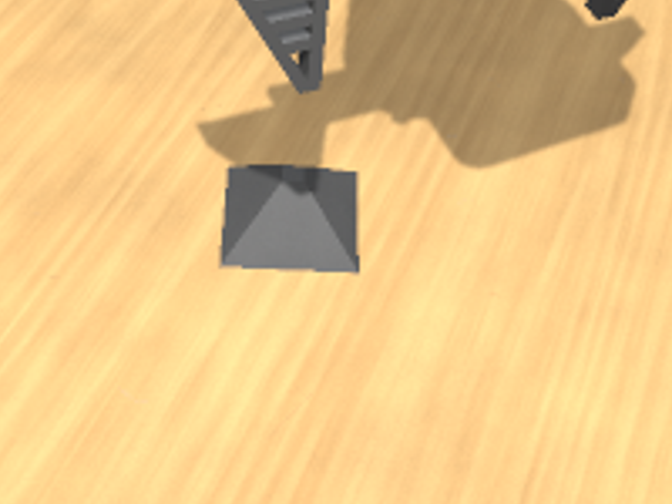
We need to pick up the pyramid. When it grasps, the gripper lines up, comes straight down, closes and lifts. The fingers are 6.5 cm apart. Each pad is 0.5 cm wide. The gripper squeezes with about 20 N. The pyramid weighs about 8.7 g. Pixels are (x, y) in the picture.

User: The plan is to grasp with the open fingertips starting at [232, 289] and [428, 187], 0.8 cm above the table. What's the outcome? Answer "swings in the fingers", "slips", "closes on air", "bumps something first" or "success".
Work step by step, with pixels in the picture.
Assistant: Way in: clear.
The fingers overlap it by 0.2 cm from their tips.
They meet a corner or a slope.
That's too steep for friction to hold.
Answer: slips
